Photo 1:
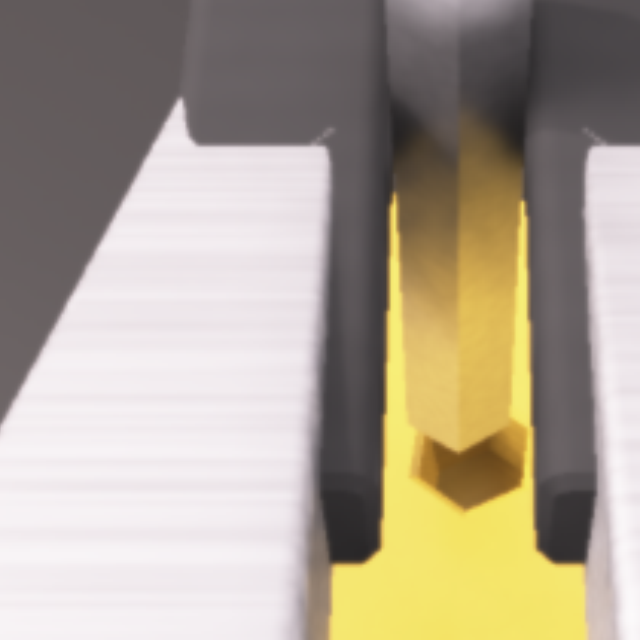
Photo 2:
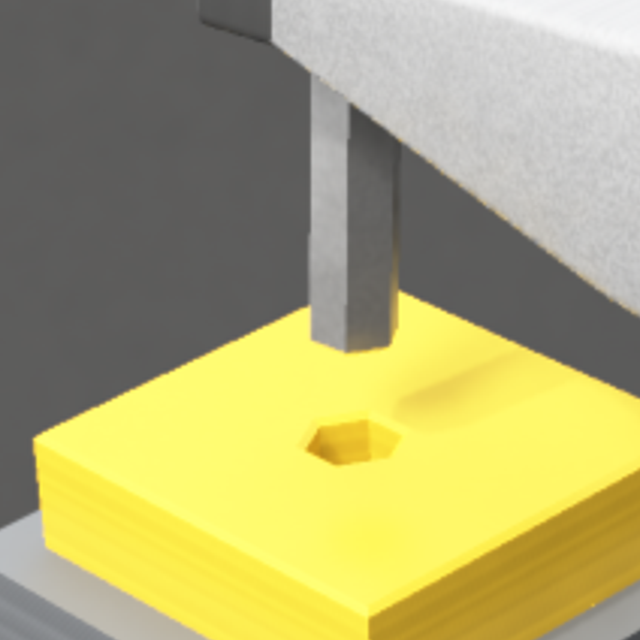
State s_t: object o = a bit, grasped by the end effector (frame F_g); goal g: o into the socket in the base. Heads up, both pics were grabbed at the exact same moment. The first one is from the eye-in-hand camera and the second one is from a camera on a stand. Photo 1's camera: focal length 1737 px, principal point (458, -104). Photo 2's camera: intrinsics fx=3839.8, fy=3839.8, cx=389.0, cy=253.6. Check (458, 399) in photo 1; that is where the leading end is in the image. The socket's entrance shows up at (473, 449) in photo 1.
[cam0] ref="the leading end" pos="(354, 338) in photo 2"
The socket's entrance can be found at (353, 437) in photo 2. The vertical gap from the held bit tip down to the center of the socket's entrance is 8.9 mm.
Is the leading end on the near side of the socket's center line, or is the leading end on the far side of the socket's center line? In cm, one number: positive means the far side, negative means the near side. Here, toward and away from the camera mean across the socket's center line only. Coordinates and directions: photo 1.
-0.08

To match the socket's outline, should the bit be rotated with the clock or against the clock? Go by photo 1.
with

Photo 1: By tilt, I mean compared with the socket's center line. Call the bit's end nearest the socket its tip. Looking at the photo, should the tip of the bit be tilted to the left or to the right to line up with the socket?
To the right.

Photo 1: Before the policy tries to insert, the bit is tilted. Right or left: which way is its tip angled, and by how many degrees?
Left, 5 degrees

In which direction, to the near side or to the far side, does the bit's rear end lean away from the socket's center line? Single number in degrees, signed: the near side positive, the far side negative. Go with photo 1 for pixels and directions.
2

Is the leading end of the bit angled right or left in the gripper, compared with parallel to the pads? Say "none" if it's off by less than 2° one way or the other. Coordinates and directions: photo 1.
none

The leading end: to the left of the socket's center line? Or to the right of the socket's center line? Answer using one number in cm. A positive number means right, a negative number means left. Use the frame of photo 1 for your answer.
-0.03
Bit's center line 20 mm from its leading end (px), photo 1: (458, 224)
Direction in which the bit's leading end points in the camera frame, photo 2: [-0.01, 0.92, 0.40]
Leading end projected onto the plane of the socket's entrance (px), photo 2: (360, 441)
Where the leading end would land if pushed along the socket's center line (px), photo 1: (470, 462)

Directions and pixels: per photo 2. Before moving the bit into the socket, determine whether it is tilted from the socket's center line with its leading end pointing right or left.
Left

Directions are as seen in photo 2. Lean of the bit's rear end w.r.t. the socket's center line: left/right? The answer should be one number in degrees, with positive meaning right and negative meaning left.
4
